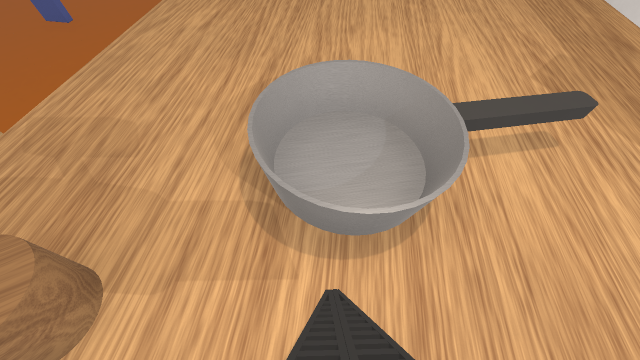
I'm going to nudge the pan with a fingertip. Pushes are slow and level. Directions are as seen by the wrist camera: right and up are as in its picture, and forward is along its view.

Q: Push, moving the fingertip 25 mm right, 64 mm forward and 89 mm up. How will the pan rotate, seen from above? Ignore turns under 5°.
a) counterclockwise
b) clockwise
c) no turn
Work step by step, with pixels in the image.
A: The push goes from [332, 294] to [361, 138].
In the image, it goes mostly up.
The center of mass is at [360, 148]. Projected to the push's height, it's at [366, 121].
The push's line passes through the center of mass.
Pushing up, through the center of mass, slides it with almost no turn.
Answer: c

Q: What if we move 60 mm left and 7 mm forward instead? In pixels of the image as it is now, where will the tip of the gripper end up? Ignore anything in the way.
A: [218, 288]

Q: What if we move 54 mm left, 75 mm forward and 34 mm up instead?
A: [260, 210]

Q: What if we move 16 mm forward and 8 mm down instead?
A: [330, 295]
